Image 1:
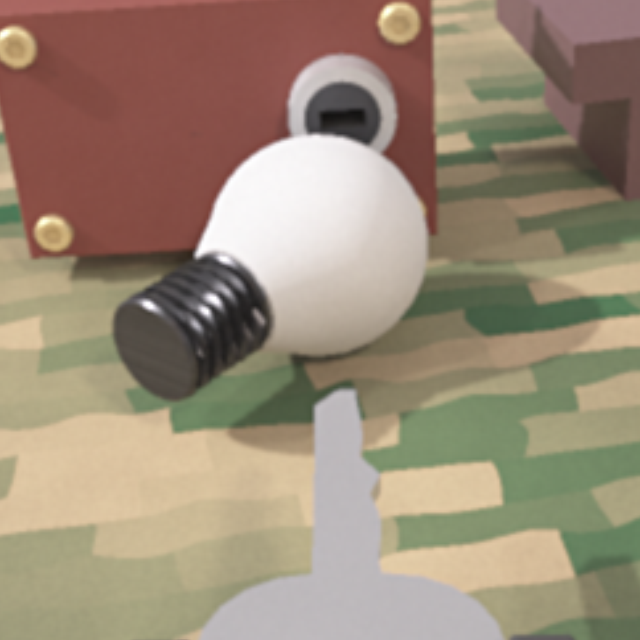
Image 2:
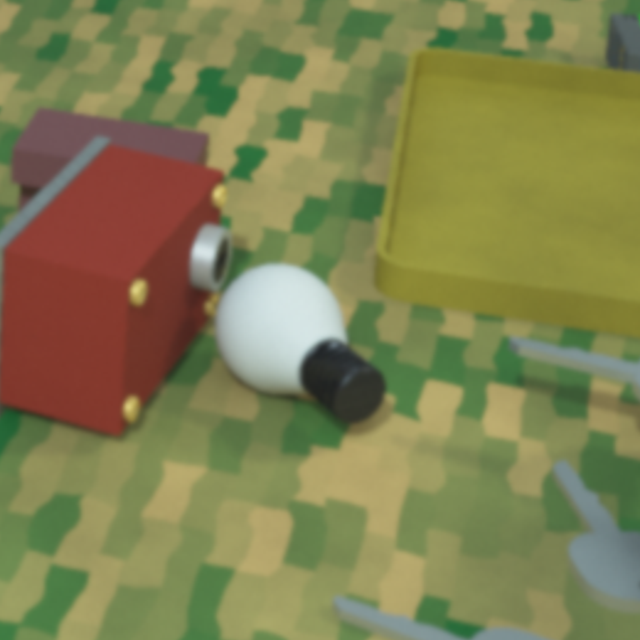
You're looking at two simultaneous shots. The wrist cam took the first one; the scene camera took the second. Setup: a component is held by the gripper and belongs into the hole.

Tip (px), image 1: (346,399)
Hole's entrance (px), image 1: (342,118)
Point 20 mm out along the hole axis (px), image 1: (343,167)
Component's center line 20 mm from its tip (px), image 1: (348,508)
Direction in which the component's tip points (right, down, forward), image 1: [-0.01, -0.54, 0.84]
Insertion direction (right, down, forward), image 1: [-0.01, -0.54, 0.84]
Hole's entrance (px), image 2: (221,260)
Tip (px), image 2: (510,342)
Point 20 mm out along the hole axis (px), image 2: (291,277)
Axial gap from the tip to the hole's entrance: 79.8 mm
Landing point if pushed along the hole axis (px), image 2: (220,270)
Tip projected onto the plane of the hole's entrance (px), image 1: (341,134)
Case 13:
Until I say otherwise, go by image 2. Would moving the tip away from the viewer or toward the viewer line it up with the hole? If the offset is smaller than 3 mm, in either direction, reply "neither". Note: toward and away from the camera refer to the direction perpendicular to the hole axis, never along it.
neither
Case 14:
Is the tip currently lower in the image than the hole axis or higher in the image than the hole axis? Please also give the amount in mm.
2.6 mm lower
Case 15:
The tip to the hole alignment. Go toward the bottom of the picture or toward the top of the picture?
Up
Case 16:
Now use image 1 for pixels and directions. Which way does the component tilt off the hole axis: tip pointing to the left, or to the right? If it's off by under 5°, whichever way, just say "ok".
ok
